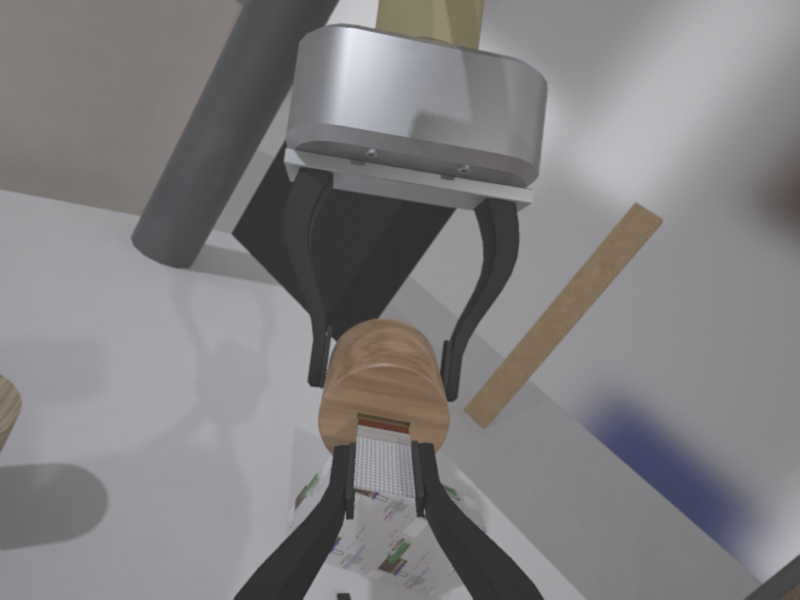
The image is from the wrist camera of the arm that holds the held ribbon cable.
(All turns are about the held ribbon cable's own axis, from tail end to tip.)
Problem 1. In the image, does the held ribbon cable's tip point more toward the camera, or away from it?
Away
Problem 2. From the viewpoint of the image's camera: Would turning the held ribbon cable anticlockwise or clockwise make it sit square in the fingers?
Anticlockwise
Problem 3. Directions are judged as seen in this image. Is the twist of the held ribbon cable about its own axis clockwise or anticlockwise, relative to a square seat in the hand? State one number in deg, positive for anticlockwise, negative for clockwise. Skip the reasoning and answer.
-14.2
